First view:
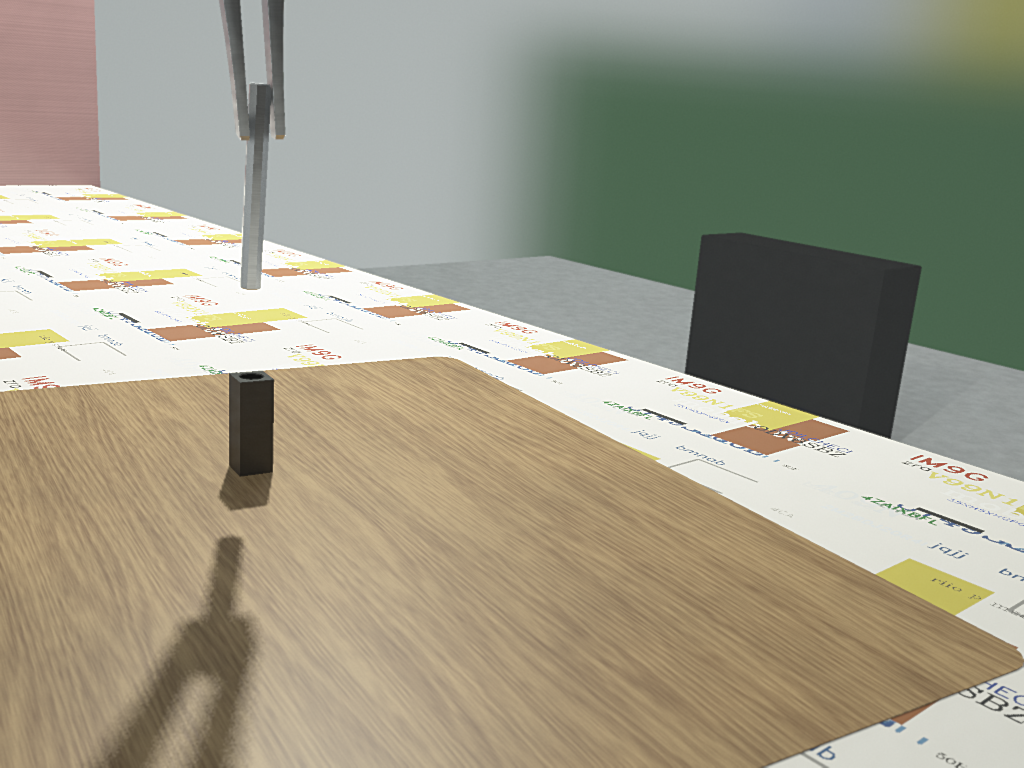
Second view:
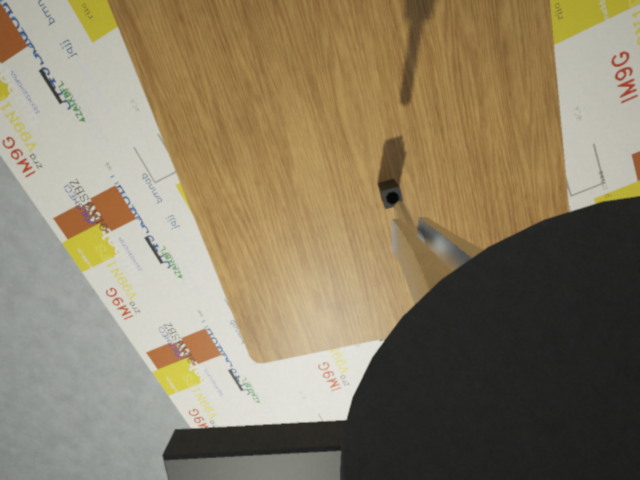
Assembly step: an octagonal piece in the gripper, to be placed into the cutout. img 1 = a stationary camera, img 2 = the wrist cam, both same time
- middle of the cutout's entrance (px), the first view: (251, 376)
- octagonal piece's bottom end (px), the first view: (250, 288)
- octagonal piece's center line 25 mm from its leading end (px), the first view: (253, 224)
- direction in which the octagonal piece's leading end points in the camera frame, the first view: [-0.12, 0.95, 0.27]
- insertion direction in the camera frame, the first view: [-0.07, 0.96, 0.27]
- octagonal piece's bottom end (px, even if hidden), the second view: (400, 207)
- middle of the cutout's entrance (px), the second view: (392, 198)
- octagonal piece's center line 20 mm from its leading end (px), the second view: (403, 214)
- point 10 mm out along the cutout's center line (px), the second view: (394, 200)
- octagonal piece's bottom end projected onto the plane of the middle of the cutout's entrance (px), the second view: (393, 196)
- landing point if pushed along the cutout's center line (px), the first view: (249, 376)
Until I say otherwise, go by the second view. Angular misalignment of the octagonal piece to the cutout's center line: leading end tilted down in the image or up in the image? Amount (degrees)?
1 degree down
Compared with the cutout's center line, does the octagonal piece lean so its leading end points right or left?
right
